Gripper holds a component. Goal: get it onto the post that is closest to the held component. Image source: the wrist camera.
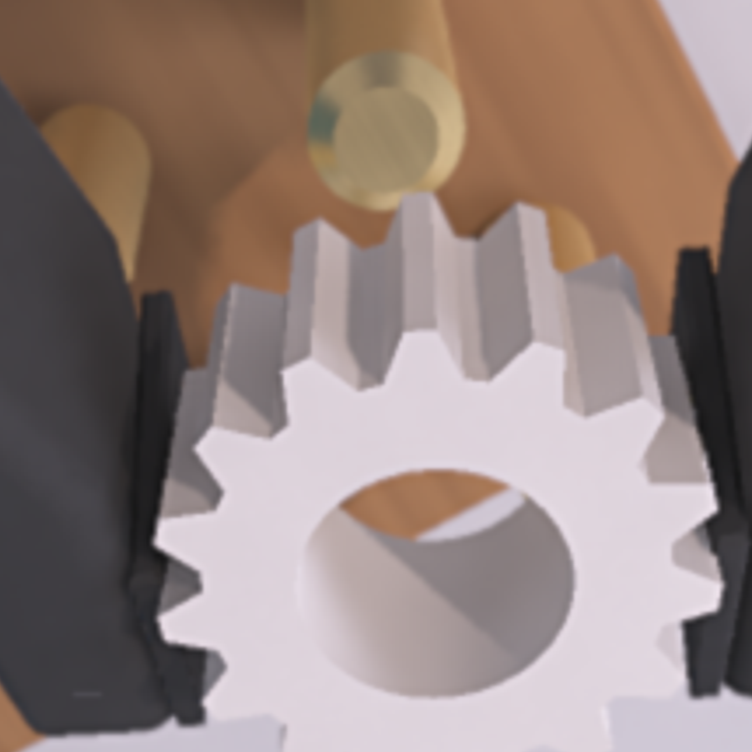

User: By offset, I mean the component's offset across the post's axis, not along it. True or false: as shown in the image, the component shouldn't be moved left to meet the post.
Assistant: False
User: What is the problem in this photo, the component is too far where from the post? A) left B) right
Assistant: B
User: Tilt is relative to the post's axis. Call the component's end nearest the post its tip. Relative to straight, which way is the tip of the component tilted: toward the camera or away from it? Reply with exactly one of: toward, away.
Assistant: toward
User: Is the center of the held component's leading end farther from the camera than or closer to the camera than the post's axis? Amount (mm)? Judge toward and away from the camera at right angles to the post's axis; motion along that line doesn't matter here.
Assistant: 3.7 mm farther
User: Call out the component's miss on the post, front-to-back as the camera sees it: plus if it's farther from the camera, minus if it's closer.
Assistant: +3.7 mm
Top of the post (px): (386, 141)
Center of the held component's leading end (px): (430, 435)
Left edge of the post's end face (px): (333, 148)
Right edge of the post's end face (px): (439, 133)
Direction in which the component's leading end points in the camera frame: [0.06, -0.66, 0.75]
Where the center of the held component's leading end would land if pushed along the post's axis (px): (402, 195)
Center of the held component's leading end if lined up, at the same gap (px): (409, 371)
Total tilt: 4°
